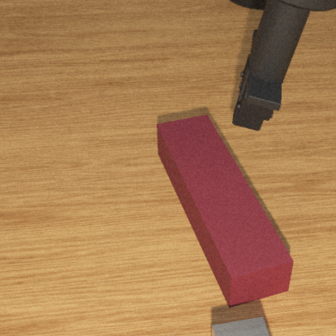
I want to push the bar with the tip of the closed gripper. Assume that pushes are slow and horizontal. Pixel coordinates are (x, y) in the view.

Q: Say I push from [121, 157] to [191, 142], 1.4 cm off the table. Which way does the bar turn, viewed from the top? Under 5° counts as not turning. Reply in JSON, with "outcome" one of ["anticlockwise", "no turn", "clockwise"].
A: {"outcome": "clockwise"}
